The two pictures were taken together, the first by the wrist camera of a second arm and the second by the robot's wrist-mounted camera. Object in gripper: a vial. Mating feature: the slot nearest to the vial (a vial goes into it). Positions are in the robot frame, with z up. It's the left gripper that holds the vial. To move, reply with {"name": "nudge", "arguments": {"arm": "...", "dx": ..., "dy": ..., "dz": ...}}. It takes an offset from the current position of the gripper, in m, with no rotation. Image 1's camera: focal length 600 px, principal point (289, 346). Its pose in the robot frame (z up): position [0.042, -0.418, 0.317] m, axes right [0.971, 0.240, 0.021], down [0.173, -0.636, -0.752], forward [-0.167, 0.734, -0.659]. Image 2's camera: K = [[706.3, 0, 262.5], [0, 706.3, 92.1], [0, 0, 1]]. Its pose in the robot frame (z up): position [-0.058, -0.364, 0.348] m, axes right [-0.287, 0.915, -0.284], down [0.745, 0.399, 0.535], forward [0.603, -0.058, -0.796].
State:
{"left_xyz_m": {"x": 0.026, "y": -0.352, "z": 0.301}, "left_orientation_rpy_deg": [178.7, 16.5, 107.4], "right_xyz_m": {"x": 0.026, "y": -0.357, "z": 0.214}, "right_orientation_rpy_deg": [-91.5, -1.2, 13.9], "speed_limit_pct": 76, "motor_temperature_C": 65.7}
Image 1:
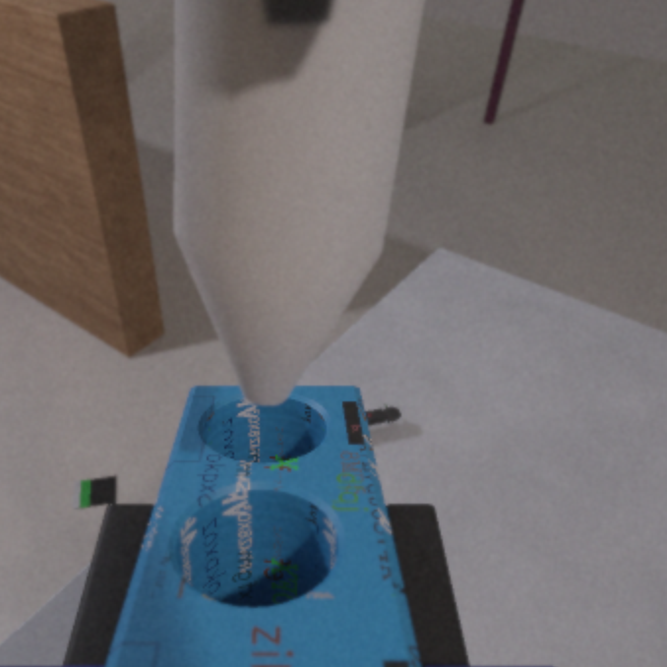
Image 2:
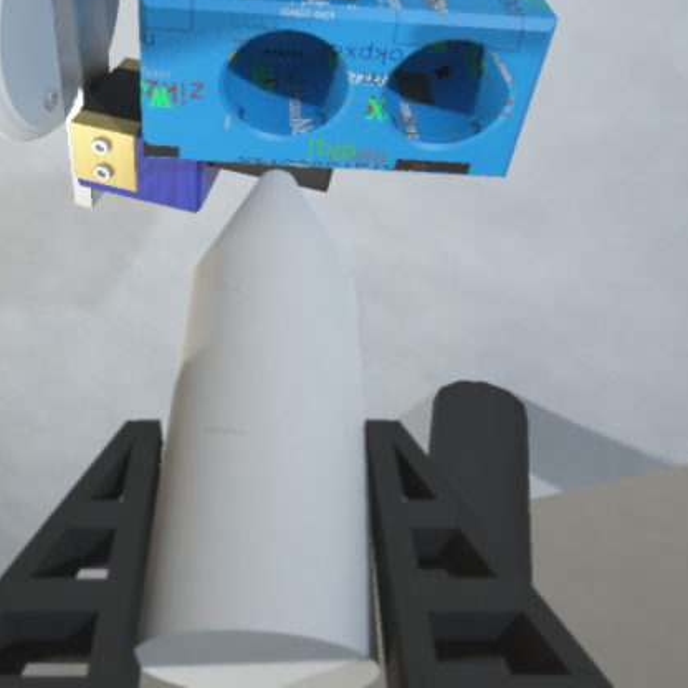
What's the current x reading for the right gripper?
0.026
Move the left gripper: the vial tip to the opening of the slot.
{"name": "nudge", "arguments": {"arm": "left", "dx": 0.000, "dy": -0.006, "dz": -0.027}}
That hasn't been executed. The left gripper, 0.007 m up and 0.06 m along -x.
{"name": "nudge", "arguments": {"arm": "left", "dx": -0.060, "dy": 0.000, "dz": 0.007}}
